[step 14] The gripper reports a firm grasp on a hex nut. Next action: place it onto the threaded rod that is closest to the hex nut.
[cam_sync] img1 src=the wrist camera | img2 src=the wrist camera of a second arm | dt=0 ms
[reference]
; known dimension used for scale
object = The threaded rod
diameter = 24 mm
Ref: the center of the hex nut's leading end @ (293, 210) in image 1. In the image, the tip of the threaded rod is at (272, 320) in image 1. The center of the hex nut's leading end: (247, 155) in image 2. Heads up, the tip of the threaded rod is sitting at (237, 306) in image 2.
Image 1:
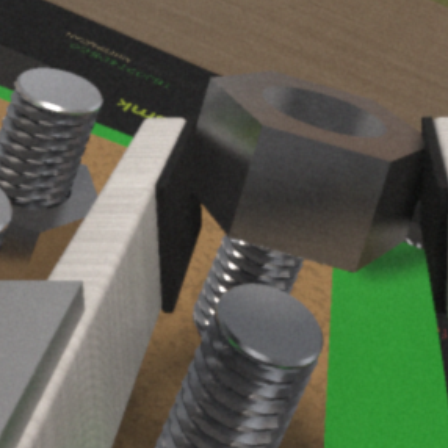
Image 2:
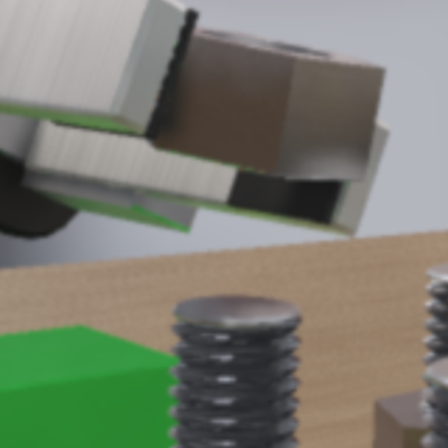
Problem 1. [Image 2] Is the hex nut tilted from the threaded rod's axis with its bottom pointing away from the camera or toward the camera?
Away
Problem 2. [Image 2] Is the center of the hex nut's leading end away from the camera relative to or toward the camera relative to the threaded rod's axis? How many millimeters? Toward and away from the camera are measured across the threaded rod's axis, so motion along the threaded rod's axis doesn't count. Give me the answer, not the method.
Away, 6.9 mm
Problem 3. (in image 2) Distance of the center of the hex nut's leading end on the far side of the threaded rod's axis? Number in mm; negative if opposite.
6.9
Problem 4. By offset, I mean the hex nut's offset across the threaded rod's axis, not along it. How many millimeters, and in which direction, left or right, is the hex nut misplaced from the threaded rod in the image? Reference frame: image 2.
1.4 mm, right
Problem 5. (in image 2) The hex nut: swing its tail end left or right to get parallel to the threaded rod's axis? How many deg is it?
Left, 8.6 degrees
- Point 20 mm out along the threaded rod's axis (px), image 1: (308, 238)
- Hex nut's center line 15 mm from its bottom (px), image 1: (316, 137)
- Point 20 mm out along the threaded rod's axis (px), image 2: (239, 196)
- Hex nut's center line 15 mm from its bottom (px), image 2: (262, 73)
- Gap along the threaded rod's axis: 26.6 mm
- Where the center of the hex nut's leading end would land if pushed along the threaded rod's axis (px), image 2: (244, 299)
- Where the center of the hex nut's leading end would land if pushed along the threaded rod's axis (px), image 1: (243, 324)
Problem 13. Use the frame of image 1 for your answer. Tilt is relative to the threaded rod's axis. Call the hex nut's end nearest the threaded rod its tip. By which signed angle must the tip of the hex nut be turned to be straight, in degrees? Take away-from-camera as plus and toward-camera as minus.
+6.2°
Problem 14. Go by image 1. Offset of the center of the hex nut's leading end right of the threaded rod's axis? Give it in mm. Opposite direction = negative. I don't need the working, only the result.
-4.8
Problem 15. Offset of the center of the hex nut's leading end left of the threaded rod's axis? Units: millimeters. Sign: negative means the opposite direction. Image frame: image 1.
4.8
